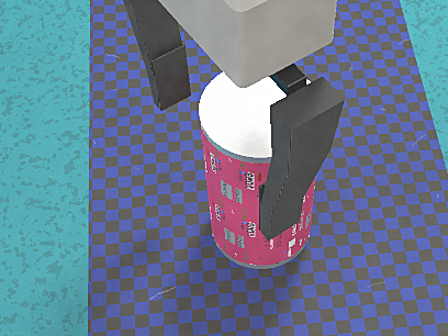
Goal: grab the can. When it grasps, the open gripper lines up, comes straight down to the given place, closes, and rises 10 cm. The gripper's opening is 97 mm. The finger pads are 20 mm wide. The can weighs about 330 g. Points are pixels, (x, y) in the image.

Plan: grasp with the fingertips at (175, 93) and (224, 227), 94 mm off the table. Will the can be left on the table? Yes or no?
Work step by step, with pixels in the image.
Way in: clear.
The fingers overlap it by 28 mm from their tips.
They meet a corner or a slope.
That's too steep for friction to hold.
Answer: Yes
